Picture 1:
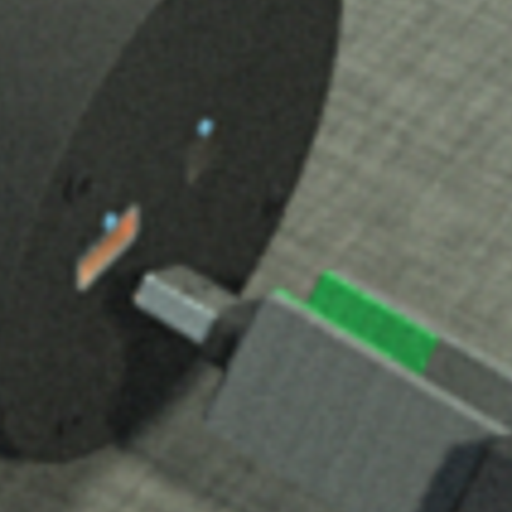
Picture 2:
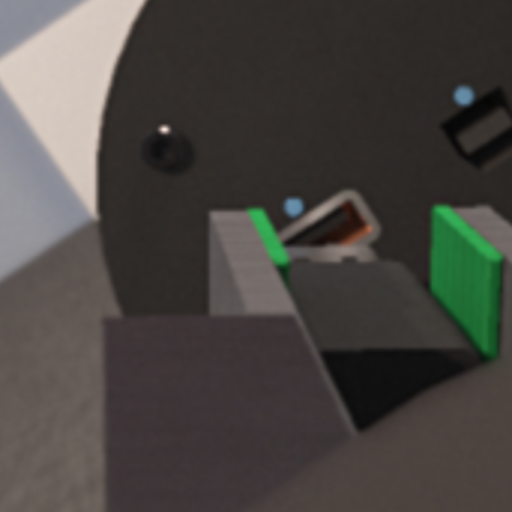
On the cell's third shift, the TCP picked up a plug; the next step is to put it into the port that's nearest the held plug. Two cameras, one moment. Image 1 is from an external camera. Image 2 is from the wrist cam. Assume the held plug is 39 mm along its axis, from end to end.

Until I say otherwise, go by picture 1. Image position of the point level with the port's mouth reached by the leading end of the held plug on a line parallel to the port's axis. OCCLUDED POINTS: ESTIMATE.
[101, 253]

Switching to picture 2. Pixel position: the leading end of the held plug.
[316, 264]

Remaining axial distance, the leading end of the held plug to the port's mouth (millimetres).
9.4 mm

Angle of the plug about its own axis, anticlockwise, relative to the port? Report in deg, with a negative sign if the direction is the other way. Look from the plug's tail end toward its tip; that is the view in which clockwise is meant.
-34

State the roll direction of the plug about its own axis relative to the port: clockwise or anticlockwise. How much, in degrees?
clockwise, 34 degrees

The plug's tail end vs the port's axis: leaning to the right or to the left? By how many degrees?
right, 3 degrees

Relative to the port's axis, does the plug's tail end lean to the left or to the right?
right

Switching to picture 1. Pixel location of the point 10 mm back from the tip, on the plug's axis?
[216, 318]

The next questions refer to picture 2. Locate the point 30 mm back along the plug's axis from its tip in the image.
[369, 353]

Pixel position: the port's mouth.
[317, 242]

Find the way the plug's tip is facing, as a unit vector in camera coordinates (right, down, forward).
[-0.01, -0.18, 0.98]

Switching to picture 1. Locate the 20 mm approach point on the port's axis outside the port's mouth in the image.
[226, 309]

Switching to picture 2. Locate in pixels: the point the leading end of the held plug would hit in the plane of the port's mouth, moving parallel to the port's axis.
[307, 249]

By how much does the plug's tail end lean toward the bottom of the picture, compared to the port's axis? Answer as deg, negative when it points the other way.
4

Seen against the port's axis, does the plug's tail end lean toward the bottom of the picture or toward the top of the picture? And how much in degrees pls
down, 4 degrees

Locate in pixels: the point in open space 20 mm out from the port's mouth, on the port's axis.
[340, 277]

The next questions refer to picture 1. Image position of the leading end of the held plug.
[156, 283]

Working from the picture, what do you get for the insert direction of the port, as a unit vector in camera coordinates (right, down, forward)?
[-0.81, -0.41, 0.42]

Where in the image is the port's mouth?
[107, 247]
